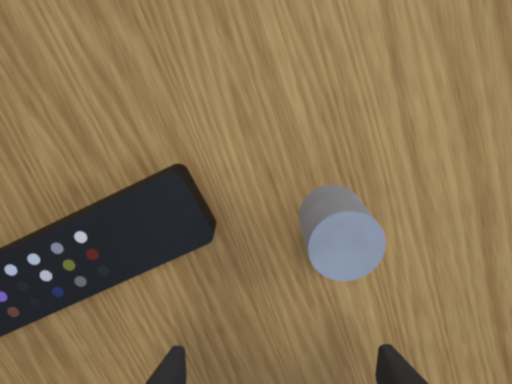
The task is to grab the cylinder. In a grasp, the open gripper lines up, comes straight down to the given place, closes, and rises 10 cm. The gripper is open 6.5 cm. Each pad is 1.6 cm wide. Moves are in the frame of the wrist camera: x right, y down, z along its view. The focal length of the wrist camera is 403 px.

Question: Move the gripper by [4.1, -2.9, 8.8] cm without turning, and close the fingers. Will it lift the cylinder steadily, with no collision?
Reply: Yes.

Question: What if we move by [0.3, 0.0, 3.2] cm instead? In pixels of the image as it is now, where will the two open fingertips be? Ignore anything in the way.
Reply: [205, 330] and [360, 329]
